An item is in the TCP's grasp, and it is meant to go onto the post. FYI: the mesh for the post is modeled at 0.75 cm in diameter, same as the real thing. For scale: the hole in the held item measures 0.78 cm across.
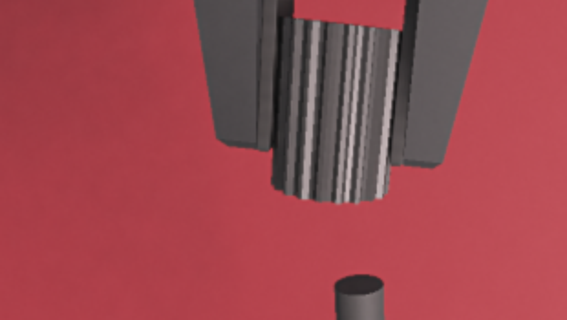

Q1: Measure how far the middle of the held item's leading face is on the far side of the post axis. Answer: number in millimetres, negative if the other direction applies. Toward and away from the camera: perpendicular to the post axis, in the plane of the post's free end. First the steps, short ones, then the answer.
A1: Leading end at (330, 186), post at (359, 284)
Gap along the axis ≈ 15.2 mm
Pushed straight on, it lands at (335, 283)
Its miss has a component of 2.4 px away from the camera
Scale that way ≈ 2.83 px/mm
Offset = 2.4 / 2.83 = 0.8 mm
Answer: 0.8
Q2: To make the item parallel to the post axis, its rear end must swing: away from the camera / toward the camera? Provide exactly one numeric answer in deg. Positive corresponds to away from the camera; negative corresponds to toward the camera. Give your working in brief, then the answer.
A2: If it were straight, the item would be seen about 74° from end-on
It's seen about 75° from end-on
Its rear end leans 75 - 74 = 1° away from the camera, so its leading end points toward the camera
Answer: -1
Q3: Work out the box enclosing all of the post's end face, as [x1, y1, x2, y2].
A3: [334, 274, 383, 295]
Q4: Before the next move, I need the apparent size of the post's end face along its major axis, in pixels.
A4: 50 px
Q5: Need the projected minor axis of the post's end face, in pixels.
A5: 21 px
